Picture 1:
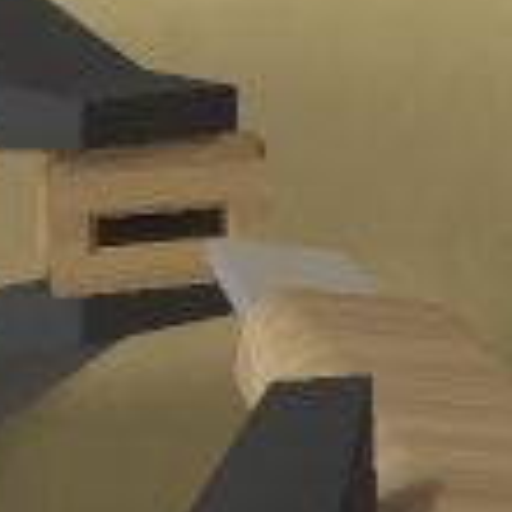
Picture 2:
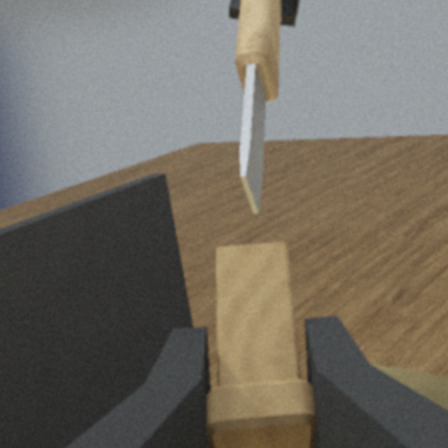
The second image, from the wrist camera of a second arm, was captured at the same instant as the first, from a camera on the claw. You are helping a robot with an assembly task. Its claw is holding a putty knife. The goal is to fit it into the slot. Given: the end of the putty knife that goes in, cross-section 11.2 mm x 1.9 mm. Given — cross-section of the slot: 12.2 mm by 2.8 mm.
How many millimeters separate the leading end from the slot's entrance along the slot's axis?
24.1 mm
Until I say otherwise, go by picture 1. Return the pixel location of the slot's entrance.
[163, 227]
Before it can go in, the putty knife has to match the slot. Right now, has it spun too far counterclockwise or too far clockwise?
clockwise
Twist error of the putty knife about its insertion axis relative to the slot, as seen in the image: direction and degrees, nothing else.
clockwise 12°
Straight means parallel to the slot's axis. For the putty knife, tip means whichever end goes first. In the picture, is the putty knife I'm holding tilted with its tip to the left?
Yes
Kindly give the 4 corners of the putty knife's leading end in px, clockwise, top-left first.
[207, 237], [334, 250], [332, 261], [205, 248]
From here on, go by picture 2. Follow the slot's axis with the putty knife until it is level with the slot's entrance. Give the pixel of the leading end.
[255, 306]
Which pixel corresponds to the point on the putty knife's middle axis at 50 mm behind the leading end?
[259, 45]
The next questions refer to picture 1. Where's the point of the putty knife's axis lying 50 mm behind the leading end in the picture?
[389, 405]
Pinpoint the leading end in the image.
[270, 249]
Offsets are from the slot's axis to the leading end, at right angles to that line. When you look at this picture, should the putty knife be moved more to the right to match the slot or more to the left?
left
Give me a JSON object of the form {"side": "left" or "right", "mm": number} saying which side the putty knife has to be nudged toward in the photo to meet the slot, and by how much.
{"side": "left", "mm": 7.9}
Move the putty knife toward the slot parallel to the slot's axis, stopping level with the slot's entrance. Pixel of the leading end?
[247, 221]
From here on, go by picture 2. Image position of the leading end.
[249, 195]
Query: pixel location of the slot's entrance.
[253, 281]
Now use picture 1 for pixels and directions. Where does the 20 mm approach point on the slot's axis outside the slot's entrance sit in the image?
[173, 251]
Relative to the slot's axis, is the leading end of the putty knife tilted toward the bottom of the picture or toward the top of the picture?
Up
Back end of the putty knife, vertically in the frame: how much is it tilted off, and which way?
5°, down
